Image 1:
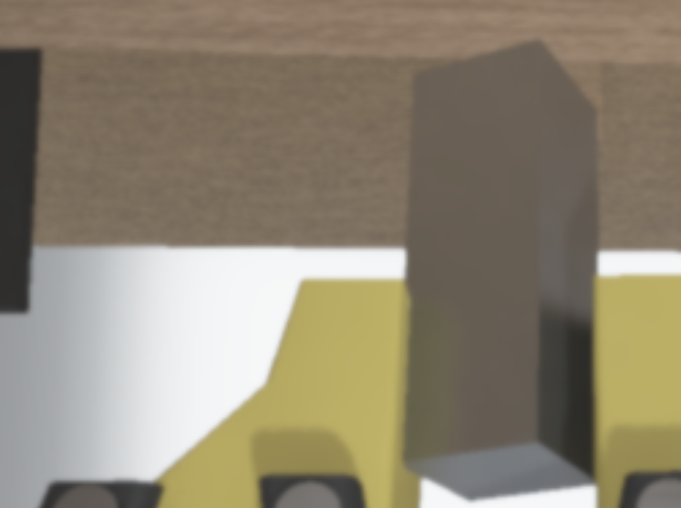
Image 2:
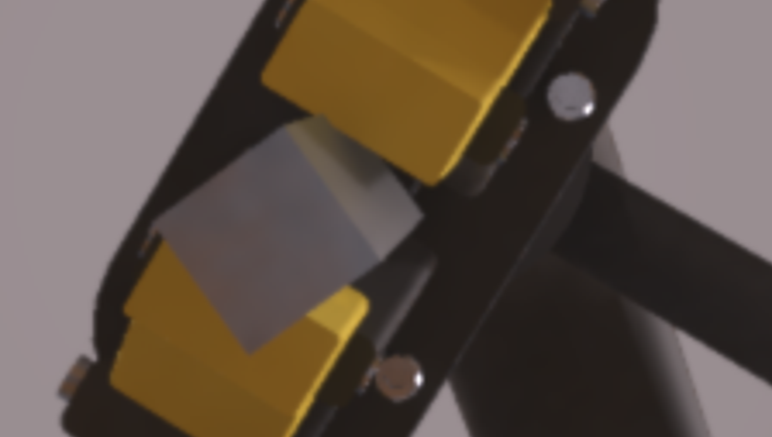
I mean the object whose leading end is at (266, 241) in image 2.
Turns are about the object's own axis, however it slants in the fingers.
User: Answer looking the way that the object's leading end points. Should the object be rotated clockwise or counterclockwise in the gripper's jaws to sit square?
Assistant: clockwise

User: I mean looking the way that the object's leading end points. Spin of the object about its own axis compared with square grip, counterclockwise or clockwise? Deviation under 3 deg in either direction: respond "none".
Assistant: counterclockwise
